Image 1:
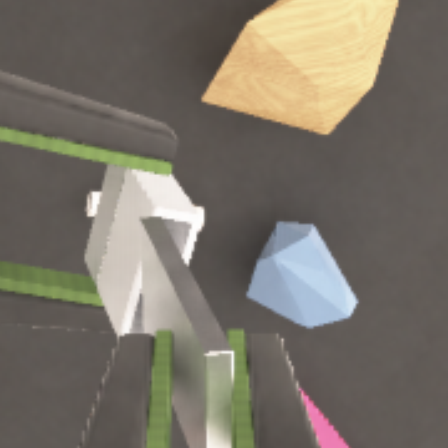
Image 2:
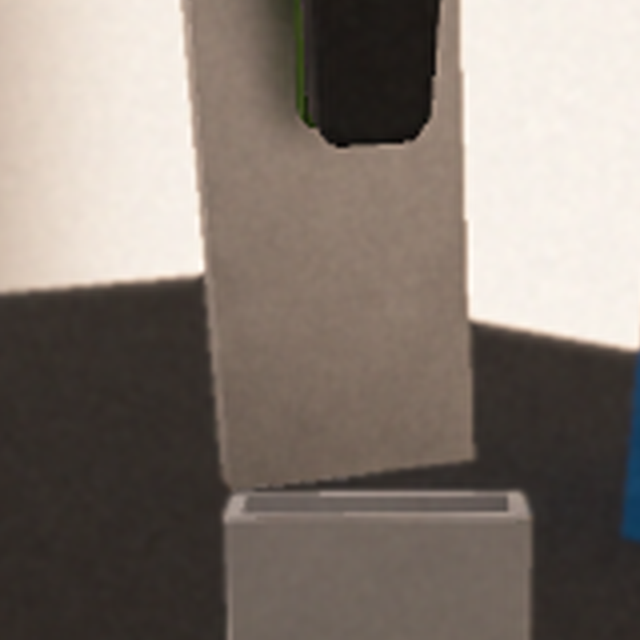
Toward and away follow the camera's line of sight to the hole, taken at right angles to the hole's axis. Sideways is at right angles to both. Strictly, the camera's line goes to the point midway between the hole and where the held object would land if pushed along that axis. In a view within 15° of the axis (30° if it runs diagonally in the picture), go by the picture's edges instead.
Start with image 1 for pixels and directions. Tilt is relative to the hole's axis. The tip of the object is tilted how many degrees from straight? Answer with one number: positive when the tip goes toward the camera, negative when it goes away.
-4.0°

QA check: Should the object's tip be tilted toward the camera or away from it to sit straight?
The tip should be tilted 4.0° toward the camera.

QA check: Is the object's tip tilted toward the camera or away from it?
The tip is tilted 4.0° away from the camera.

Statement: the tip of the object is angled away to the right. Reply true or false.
true

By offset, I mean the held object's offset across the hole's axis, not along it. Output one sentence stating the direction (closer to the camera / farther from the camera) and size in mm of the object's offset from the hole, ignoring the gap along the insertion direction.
The object is 3.6 mm closer to the camera.

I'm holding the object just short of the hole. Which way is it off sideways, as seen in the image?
Left.

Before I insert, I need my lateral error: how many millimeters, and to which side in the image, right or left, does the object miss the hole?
0.7 mm, left

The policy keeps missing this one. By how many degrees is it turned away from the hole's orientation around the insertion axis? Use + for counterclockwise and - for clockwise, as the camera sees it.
16.1°

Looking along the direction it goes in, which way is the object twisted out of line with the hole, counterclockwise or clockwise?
It's twisted 16.1° counterclockwise out of line.

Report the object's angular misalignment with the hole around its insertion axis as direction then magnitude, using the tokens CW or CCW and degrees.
CCW 16.1
